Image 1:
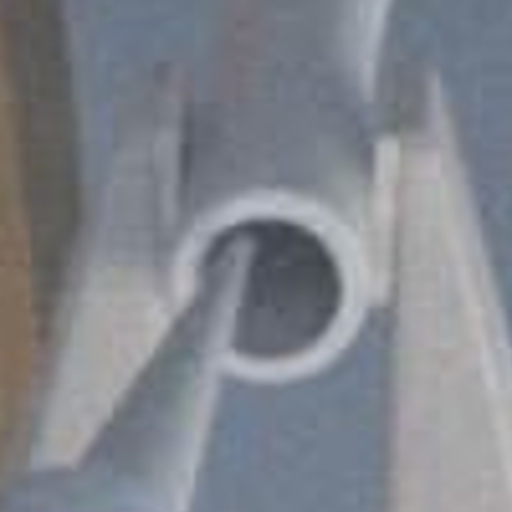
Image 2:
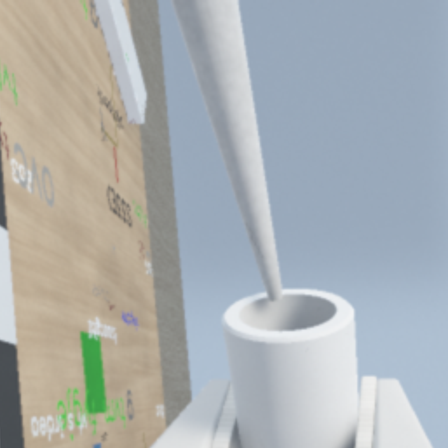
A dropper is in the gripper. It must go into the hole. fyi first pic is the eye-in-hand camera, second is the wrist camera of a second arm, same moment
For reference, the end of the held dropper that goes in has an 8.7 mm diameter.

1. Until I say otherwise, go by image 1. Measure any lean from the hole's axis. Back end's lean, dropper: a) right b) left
b
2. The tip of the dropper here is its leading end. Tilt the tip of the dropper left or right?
Left
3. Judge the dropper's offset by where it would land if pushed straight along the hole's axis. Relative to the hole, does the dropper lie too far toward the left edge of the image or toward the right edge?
It lies too far toward the left edge.
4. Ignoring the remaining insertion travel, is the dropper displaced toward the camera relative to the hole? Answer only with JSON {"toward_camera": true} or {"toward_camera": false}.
{"toward_camera": true}
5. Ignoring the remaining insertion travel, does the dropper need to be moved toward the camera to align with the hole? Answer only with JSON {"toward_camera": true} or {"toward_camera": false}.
{"toward_camera": false}
